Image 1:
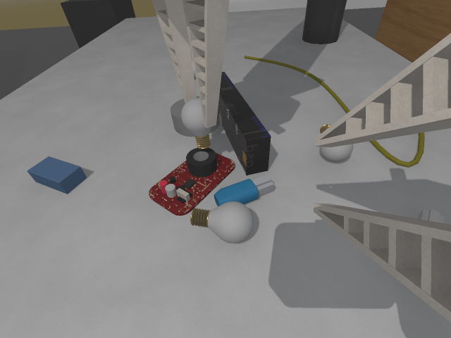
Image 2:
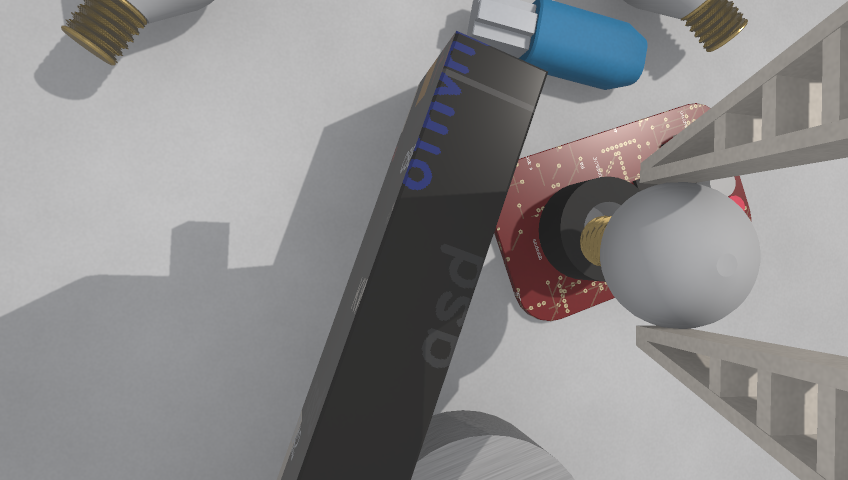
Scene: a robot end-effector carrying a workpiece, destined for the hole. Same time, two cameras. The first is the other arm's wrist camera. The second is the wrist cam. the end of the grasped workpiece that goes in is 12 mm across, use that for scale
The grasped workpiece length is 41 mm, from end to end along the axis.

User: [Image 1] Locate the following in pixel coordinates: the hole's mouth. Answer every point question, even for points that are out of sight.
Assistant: (201, 156)

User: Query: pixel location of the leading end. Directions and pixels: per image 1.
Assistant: (204, 145)

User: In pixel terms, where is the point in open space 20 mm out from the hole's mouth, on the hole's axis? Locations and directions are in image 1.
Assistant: (197, 136)

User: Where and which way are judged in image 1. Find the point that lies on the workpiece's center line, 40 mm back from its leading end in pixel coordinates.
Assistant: (195, 100)

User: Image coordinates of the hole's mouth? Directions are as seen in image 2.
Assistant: (609, 229)

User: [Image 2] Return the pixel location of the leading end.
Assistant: (602, 240)

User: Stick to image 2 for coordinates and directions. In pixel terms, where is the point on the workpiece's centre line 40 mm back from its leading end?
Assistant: (722, 264)

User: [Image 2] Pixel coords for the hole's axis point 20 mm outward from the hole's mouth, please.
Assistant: (658, 225)

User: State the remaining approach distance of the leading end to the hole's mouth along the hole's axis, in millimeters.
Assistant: 6.8 mm

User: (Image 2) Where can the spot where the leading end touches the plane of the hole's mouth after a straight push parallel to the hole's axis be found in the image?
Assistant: (588, 241)

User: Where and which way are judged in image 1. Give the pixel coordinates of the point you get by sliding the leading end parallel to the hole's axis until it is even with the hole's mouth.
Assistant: (204, 151)

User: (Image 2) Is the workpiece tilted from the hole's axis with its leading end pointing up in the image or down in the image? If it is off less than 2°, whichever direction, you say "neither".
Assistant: up

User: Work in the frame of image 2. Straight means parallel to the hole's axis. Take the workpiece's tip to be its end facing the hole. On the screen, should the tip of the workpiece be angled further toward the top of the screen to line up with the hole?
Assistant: No

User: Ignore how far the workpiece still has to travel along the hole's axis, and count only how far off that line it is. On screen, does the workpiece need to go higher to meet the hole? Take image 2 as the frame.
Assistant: Yes

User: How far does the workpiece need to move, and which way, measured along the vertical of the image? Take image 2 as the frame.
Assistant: 2.6 mm toward the top

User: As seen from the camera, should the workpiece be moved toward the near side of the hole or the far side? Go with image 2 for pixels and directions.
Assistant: far
